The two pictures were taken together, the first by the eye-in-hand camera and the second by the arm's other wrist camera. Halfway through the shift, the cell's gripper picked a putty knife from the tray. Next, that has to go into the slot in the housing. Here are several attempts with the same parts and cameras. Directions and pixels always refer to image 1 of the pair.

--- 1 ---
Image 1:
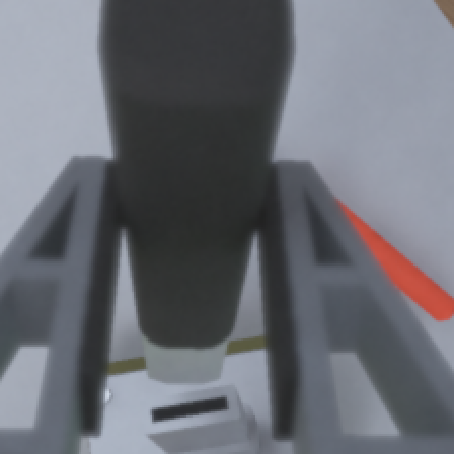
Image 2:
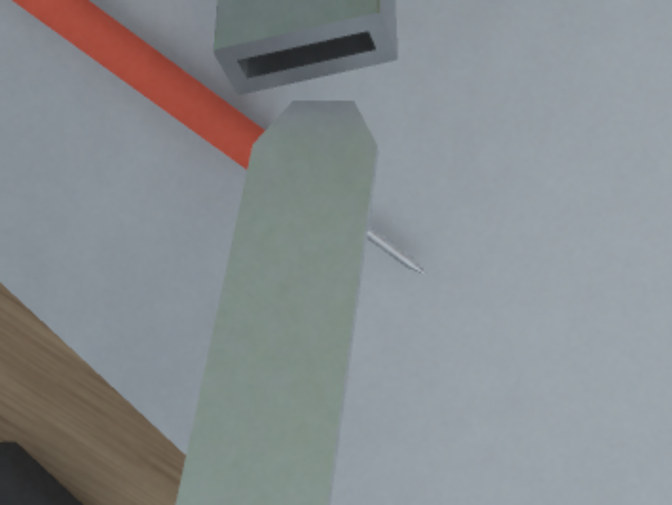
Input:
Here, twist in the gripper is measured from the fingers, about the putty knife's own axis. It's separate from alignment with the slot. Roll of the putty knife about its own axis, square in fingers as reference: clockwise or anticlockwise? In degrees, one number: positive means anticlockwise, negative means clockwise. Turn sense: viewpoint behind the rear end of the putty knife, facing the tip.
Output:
0
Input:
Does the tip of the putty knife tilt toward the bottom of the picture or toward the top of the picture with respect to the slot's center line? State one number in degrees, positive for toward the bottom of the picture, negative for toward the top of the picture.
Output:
+1
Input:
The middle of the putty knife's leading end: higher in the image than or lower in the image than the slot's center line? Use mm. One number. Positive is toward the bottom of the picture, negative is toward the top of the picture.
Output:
-5
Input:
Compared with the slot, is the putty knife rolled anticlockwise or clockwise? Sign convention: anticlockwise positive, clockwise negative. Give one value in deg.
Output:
-9
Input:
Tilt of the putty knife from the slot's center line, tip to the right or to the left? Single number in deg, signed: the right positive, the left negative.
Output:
-7
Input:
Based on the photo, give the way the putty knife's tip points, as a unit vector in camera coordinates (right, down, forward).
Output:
[-0.02, 0.48, 0.88]

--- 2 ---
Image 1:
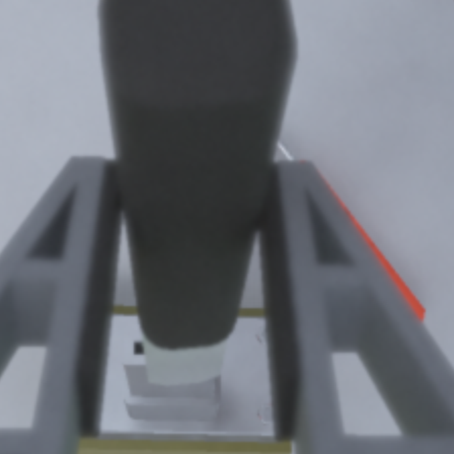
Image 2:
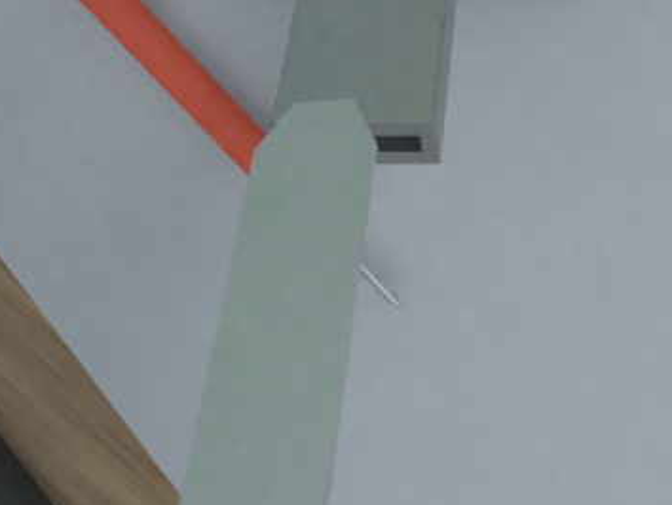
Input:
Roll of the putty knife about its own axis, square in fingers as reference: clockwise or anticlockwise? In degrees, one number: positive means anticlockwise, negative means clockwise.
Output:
+7
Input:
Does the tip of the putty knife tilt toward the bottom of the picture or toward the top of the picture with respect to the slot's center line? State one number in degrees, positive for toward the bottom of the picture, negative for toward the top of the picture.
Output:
0
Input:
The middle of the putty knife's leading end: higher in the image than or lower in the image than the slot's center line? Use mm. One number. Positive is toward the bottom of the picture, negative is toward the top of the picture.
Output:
+7
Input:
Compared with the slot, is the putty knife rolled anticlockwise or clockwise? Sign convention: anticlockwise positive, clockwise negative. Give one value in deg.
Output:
+7
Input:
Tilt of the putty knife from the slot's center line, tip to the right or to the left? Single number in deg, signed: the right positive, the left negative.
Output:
0
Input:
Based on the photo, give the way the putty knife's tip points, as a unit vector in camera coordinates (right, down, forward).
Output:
[-0.02, 0.48, 0.88]

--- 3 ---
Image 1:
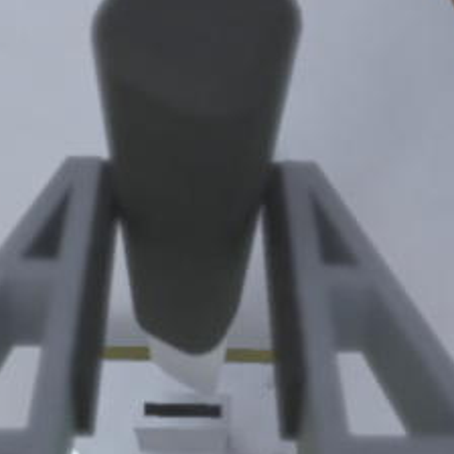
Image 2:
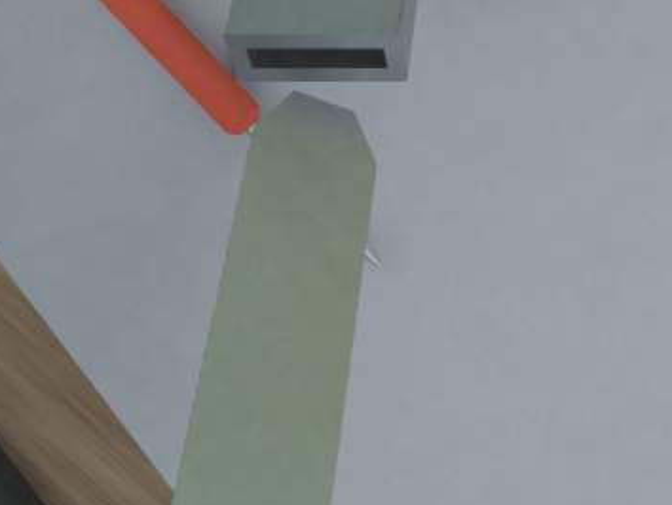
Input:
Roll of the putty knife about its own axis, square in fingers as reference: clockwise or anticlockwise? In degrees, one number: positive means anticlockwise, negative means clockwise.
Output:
-27
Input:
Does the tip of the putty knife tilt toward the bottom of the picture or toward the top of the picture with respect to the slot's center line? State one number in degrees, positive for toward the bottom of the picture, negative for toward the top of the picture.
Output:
0
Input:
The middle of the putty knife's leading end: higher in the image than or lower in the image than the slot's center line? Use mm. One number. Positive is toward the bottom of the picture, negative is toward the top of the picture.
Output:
-6
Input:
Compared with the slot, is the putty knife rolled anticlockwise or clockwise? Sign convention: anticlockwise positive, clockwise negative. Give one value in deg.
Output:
-27
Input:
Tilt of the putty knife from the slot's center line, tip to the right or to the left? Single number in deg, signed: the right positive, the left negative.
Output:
0
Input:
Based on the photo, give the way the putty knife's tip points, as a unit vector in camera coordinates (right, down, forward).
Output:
[-0.02, 0.48, 0.88]

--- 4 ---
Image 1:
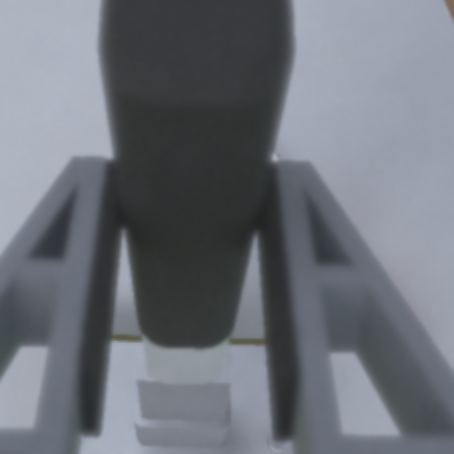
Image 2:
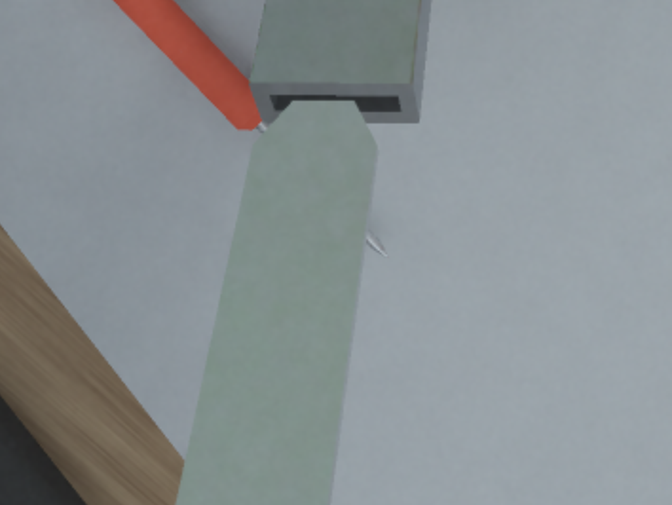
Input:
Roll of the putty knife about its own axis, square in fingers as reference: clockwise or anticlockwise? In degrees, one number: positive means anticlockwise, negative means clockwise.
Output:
0
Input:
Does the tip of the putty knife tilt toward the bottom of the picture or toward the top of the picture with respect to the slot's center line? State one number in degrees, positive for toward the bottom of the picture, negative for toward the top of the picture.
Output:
-3
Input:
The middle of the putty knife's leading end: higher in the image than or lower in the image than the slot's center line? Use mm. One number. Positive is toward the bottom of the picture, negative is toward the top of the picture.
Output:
+5
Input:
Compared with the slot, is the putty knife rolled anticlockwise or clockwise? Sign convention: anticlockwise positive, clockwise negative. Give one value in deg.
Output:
+1
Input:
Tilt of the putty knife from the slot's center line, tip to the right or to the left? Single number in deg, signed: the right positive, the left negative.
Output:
0
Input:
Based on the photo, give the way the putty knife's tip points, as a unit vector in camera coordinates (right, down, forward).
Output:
[-0.02, 0.48, 0.88]

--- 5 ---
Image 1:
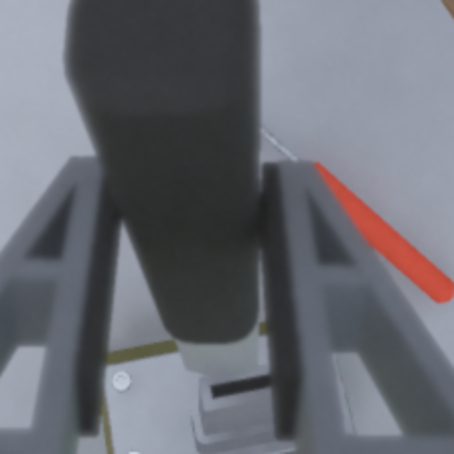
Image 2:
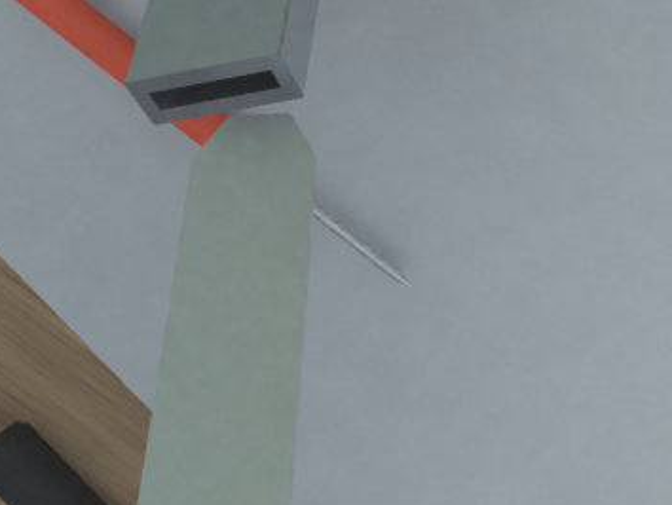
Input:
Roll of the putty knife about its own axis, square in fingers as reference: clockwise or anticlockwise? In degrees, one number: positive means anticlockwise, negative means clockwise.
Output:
0
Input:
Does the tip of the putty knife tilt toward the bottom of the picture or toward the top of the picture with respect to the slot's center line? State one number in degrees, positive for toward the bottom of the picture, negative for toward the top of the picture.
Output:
-1
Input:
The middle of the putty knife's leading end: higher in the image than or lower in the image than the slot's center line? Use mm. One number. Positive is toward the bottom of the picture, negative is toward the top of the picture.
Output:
-2
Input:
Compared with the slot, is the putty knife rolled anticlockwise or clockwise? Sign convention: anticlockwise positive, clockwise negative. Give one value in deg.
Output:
-12
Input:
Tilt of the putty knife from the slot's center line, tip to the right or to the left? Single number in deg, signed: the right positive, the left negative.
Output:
+3
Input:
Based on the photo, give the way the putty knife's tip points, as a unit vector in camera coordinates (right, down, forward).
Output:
[0.06, 0.46, 0.89]
